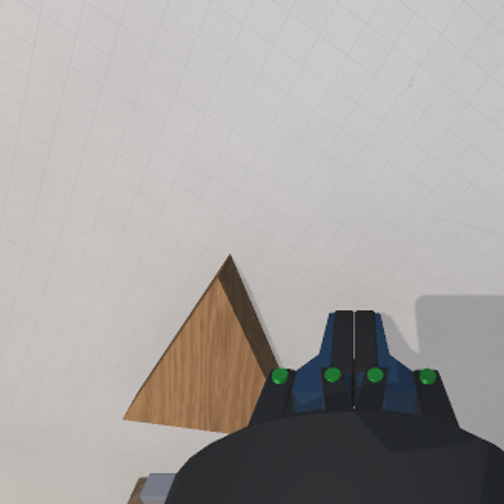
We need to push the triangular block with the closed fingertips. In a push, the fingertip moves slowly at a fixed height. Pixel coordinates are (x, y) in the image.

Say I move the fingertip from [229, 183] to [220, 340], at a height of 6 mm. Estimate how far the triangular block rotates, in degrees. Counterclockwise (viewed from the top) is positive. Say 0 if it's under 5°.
0

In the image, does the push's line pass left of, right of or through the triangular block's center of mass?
Through it

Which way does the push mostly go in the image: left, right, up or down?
down
